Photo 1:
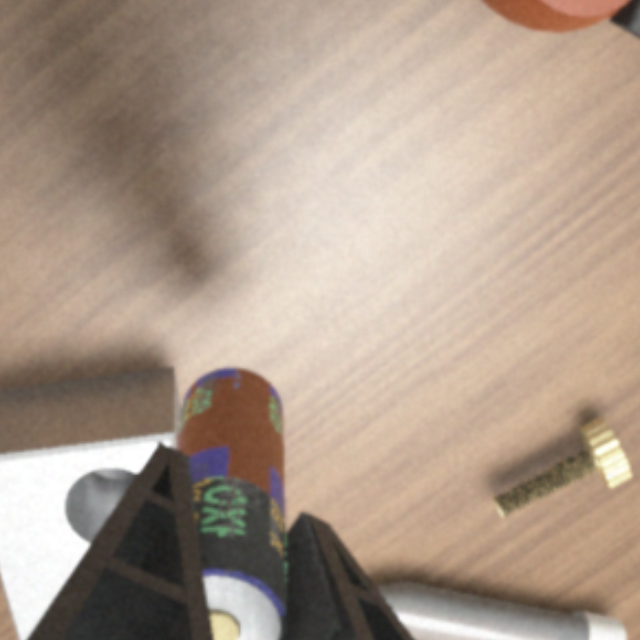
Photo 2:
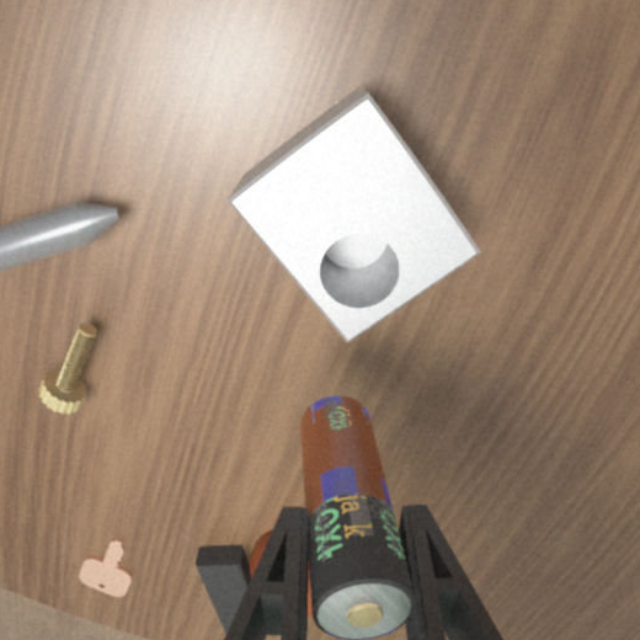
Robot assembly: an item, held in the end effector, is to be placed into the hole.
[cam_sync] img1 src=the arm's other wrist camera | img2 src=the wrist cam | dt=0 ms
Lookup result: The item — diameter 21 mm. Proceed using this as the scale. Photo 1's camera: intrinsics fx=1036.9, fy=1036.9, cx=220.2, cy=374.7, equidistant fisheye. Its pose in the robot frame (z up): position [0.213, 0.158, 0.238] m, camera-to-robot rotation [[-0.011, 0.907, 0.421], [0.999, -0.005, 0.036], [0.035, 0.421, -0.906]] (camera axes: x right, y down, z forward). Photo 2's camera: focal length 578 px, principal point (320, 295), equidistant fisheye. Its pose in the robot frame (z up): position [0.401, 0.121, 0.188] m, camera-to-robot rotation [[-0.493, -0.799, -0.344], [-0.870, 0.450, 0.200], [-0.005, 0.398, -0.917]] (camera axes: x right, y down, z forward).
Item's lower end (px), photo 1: (232, 412)
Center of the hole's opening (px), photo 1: (112, 509)
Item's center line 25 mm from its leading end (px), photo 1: (227, 474)
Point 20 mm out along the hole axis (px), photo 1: (108, 558)
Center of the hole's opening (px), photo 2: (359, 271)
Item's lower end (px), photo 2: (335, 425)
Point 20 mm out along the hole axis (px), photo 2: (364, 299)
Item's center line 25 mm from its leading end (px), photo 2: (343, 477)
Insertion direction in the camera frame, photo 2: [0.01, -0.40, 0.92]
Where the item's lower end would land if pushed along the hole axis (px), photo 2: (334, 395)
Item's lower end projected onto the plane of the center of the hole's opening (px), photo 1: (229, 379)
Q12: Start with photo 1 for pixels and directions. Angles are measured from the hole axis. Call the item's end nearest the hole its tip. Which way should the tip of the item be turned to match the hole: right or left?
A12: Left
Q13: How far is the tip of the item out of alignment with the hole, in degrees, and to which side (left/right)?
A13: 5 degrees, right
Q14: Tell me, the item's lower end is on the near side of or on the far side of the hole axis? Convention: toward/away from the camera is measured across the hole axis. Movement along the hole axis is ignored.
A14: Near side
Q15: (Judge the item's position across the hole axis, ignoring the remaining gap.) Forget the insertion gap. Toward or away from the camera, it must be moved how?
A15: Away from the camera
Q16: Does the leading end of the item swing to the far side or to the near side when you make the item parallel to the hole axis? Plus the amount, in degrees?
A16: 0°
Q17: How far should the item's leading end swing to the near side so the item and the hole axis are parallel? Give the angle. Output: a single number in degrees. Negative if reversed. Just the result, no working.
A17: 0
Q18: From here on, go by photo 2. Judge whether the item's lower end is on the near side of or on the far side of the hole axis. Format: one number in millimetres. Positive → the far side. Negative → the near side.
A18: 42
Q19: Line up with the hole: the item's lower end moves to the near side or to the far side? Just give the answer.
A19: Near side
